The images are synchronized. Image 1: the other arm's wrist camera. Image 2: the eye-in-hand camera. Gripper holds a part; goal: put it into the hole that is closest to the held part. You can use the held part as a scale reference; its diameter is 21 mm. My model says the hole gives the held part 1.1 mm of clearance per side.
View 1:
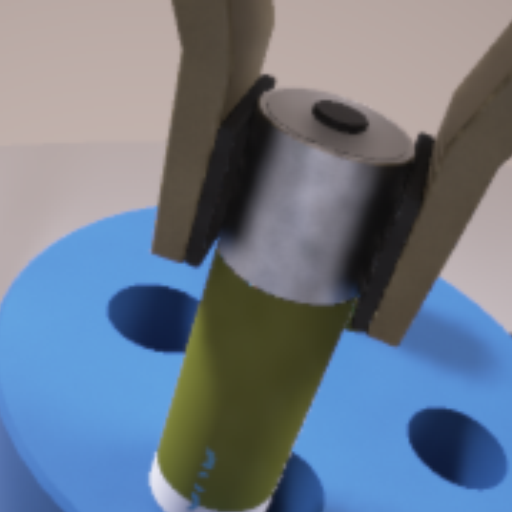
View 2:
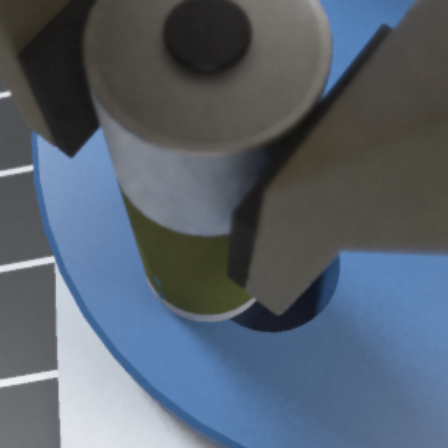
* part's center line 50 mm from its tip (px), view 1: (294, 248)
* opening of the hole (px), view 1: (263, 484)
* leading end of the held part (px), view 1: (209, 488)
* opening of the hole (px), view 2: (270, 263)
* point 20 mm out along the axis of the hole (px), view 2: (280, 227)
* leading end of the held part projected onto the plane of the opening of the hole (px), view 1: (208, 489)
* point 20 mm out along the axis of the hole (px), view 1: (297, 404)
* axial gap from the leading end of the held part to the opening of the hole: 0.0002 m
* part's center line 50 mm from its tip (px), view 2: (207, 136)
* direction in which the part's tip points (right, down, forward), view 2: [0.00, 0.35, 0.94]

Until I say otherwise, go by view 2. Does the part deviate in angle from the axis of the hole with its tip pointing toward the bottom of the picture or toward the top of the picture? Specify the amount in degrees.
0°
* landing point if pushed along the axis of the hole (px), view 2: (207, 260)
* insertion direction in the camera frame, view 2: [0.00, 0.34, 0.94]
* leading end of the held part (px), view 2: (207, 260)

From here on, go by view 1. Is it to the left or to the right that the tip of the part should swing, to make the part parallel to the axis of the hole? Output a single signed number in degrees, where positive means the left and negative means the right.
0

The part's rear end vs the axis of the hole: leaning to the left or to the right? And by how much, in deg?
0°

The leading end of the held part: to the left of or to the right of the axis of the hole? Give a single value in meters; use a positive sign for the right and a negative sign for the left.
-0.0086

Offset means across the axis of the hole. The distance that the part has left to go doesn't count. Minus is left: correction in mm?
8.6 mm

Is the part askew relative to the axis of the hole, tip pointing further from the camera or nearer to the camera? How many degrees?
0°
